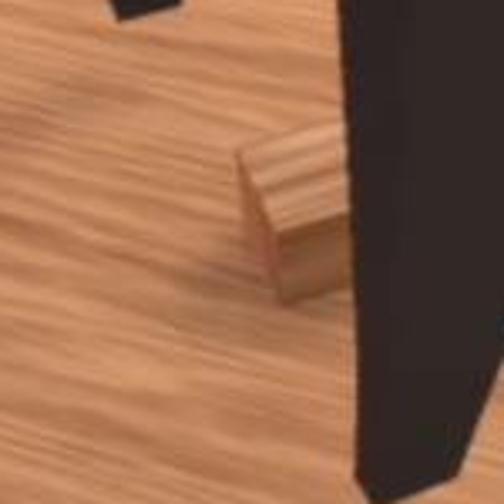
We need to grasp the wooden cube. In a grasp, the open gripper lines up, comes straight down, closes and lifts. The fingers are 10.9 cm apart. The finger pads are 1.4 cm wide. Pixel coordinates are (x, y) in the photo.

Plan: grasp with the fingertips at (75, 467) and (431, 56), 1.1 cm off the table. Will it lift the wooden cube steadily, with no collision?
Yes
